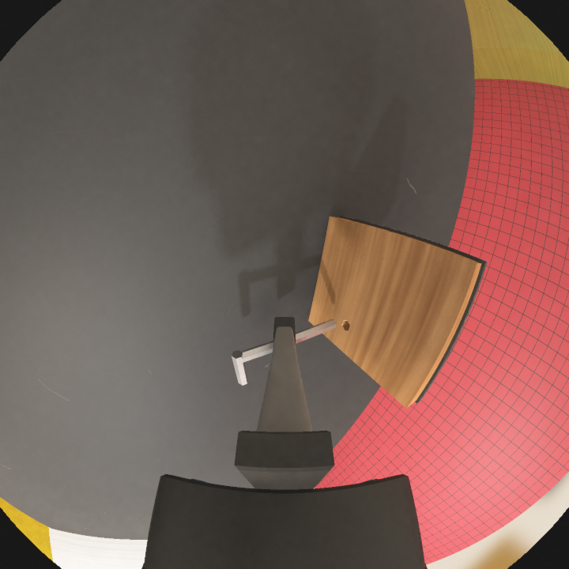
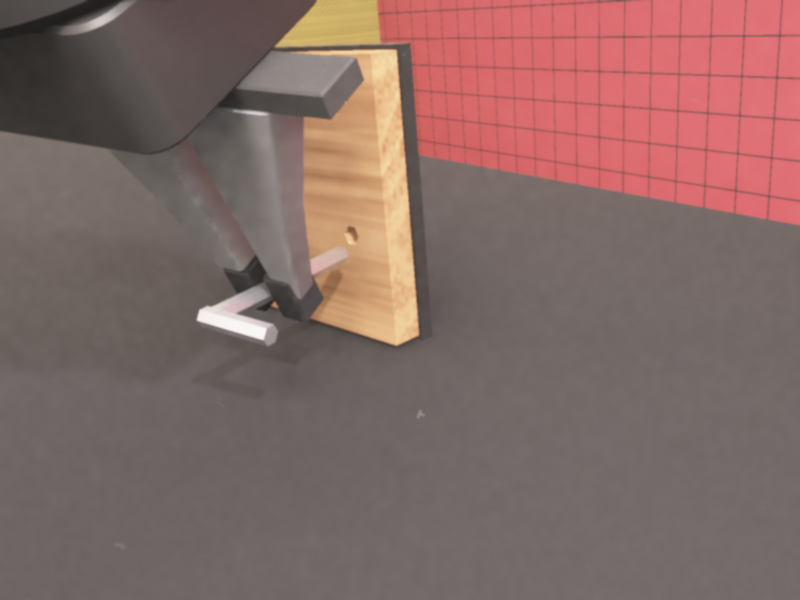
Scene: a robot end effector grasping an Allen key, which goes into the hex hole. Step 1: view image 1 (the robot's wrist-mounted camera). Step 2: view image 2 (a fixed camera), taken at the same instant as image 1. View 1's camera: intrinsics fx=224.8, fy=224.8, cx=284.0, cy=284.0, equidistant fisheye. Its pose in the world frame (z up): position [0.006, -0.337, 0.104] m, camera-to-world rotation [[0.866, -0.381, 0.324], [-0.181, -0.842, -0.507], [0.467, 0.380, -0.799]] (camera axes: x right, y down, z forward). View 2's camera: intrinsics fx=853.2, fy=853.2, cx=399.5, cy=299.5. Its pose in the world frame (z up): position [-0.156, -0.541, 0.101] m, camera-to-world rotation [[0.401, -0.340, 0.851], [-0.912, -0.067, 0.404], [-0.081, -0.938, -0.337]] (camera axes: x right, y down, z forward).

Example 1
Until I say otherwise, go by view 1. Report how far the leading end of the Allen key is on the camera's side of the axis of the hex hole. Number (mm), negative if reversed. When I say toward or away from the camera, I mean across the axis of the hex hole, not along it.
-4
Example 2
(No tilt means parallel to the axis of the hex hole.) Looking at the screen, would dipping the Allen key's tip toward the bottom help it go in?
Yes
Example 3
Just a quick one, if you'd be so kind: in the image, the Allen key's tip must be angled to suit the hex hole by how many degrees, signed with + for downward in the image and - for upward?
+8.8°
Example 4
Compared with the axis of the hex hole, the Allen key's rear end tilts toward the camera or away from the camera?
Away
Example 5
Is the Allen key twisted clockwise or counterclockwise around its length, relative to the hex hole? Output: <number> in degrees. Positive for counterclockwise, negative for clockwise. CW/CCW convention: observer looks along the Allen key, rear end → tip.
-4.9
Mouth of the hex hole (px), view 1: [345, 325]
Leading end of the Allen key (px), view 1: [334, 323]
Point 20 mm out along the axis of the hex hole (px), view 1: [317, 331]
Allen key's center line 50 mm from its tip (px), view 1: [247, 355]
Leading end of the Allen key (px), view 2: [342, 254]
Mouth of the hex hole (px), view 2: [351, 235]
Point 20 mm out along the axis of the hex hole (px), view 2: [299, 252]
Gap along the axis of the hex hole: 5 mm
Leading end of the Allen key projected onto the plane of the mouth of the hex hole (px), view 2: [353, 250]
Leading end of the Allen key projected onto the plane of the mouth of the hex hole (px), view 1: [340, 321]
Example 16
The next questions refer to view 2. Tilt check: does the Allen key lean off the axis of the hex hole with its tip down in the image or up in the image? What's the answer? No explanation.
Up
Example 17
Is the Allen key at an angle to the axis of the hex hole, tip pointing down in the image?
No
